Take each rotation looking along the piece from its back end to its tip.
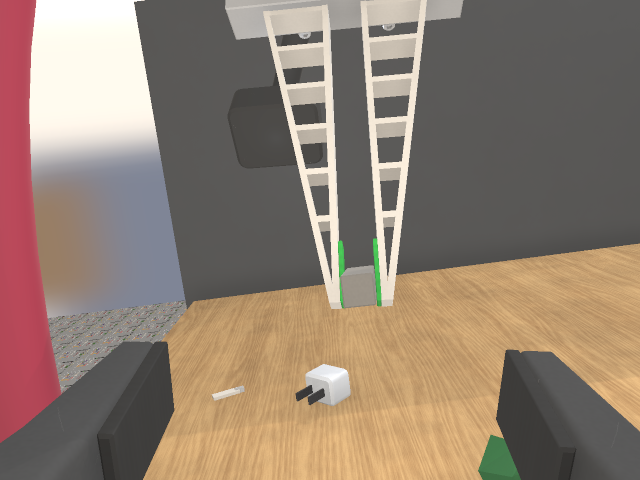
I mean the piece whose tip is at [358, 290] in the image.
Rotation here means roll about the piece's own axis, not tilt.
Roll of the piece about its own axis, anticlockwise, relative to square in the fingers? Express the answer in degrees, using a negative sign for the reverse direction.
-3.2
